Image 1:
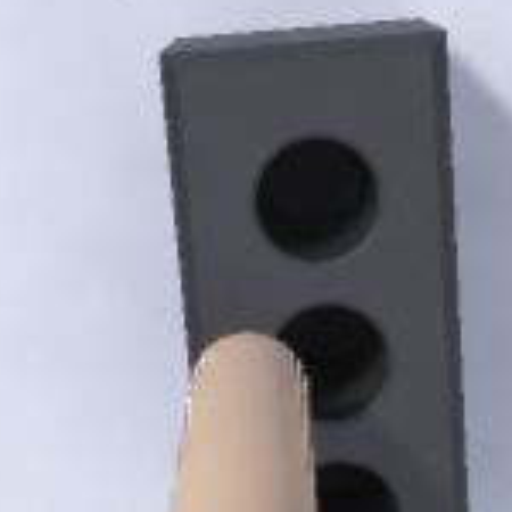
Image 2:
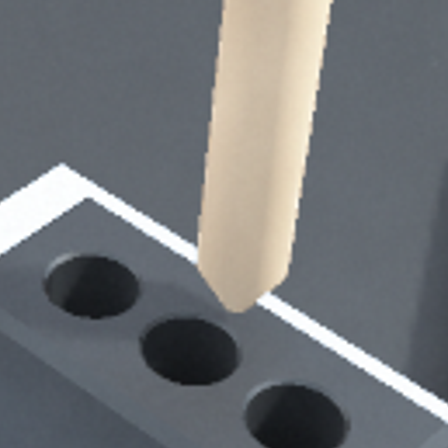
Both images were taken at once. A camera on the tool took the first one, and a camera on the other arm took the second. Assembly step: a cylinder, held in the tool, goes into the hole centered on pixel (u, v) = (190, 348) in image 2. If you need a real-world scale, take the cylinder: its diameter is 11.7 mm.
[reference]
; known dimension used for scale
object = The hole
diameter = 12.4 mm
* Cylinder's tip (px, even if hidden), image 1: [249, 372]
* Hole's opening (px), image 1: [329, 365]
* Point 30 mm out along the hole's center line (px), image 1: [338, 439]
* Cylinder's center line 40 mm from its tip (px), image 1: [243, 498]
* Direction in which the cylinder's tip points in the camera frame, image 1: [0.00, -0.36, 0.93]
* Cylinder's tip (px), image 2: [236, 303]
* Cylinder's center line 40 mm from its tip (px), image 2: [272, 39]
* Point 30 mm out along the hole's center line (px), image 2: [219, 163]
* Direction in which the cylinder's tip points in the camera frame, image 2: [-0.03, 0.73, 0.68]
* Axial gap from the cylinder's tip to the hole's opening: 2.7 mm
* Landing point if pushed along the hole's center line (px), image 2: [233, 318]
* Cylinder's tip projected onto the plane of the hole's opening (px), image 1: [249, 367]
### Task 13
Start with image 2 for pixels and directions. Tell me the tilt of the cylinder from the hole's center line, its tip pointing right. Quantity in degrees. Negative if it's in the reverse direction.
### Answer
2
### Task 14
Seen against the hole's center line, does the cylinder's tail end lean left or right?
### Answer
Left
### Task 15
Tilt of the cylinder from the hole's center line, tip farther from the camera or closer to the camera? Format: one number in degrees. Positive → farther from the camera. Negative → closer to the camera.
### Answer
-1
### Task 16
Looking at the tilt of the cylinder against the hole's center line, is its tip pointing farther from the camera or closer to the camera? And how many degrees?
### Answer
Closer, 1 degree
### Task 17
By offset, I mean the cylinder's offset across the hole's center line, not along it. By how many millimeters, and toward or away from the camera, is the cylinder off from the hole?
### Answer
6.7 mm away from the camera.
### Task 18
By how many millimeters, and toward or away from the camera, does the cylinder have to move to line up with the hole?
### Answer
6.7 mm toward the camera.
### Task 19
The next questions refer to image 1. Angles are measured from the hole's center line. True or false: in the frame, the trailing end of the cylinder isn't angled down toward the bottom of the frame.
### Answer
False
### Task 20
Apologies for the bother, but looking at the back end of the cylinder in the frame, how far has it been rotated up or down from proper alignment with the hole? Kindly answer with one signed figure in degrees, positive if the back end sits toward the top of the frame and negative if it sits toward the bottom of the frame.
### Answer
-2°
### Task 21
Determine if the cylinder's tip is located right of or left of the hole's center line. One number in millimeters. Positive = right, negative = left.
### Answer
-8.2
